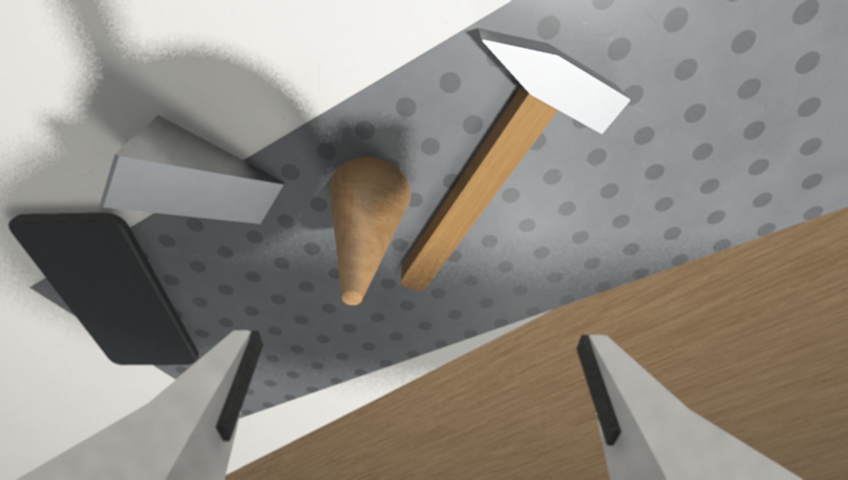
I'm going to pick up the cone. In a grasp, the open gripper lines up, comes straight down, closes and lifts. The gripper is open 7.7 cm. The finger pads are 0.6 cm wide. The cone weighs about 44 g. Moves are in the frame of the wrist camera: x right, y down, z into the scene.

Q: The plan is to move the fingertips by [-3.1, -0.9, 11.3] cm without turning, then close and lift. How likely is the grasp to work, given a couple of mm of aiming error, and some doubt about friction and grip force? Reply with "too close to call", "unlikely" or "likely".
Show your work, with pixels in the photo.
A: Open fingertips: [281, 269] and [437, 271]
Their height above the table: 7.3 cm
Way in: clear.
The fingers overlap it by 1.6 cm from their tips.
Width at the pads: 1.6 cm
Once gripped, the pads press on it about 15° from head-on.
Weight: about 44 g
Center of mass: [365, 219], 0.3 cm horizontally from the middle of where it's gripped
The pads can hold that.
Answer: likely

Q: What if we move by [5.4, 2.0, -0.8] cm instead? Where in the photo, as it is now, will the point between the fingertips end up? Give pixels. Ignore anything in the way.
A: [661, 435]

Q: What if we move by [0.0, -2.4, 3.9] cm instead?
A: [421, 239]

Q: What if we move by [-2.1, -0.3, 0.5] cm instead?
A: [338, 324]

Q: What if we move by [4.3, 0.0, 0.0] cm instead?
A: [596, 338]

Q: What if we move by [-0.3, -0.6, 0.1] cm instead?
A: [406, 312]

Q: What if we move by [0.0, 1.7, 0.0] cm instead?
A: [420, 407]

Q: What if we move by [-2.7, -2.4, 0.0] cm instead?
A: [309, 242]
